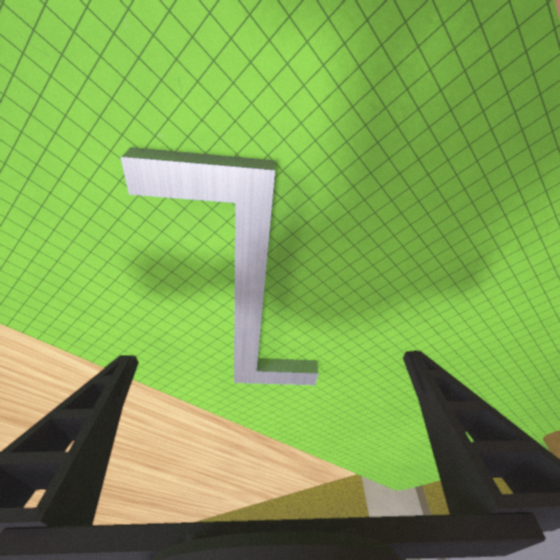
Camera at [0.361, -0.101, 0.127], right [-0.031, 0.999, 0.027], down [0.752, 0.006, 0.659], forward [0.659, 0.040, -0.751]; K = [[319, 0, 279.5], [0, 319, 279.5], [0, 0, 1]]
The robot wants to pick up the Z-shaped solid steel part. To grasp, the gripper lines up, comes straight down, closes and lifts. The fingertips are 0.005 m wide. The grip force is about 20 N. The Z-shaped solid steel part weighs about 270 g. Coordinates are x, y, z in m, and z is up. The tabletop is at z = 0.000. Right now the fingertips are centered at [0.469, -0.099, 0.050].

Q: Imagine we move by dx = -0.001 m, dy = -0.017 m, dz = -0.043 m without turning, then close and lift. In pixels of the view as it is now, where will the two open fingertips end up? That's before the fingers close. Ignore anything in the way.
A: [130, 284] and [344, 282]

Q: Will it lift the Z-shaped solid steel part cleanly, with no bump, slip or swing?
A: Yes

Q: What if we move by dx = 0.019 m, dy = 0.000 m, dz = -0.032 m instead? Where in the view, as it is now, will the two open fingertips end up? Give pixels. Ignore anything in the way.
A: [166, 328] and [373, 325]

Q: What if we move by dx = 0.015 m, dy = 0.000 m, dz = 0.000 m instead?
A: [146, 378] and [394, 374]
